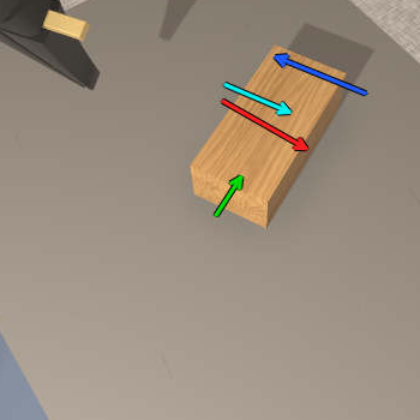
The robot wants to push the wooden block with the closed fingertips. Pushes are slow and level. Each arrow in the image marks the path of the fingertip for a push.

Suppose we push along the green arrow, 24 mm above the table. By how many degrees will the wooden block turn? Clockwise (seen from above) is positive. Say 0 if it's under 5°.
0
